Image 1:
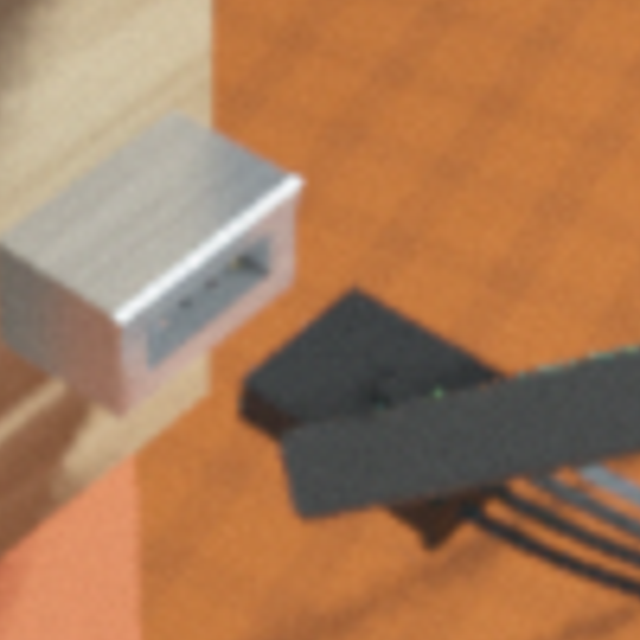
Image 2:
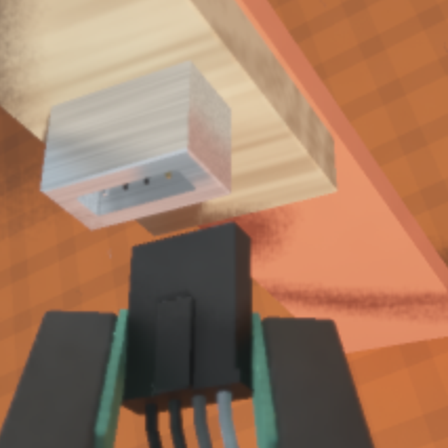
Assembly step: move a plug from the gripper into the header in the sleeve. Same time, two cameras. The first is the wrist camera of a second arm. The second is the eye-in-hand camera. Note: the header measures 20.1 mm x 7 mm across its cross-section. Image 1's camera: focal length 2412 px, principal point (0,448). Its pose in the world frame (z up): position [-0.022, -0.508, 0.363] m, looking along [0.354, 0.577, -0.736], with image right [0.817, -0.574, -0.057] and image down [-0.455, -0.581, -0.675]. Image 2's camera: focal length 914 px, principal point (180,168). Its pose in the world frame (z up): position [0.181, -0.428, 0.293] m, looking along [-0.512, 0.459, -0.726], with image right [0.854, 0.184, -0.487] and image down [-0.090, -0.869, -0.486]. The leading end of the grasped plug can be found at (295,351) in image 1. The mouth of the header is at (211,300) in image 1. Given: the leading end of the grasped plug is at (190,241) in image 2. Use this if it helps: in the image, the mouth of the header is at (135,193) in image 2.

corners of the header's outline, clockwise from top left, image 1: (147,326), (273,228), (271,275), (148,373)
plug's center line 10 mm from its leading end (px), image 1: (367,394)
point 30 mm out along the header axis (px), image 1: (435,437)
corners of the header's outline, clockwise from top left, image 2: (74,197), (177,169), (197,189), (97,216)
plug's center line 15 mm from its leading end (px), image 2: (188,324)
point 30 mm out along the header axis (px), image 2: (124,363)
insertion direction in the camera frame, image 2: [0.03, -0.84, 0.54]
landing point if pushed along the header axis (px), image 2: (191,207)
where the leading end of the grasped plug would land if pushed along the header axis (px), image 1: (248,322)
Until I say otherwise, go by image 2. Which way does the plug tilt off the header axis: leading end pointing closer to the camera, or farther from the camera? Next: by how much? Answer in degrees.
0.1 degrees farther
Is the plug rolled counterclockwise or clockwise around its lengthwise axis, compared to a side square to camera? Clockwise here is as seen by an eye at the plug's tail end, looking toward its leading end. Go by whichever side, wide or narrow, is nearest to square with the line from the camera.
counterclockwise
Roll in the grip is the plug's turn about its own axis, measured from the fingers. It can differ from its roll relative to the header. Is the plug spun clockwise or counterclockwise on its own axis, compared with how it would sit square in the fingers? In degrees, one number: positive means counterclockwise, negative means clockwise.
29.3
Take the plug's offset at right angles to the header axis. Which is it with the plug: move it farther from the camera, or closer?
Move it closer to the camera, 4 mm.
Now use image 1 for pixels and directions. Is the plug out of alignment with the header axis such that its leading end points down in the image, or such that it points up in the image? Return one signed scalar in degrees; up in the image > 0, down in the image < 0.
-0.2
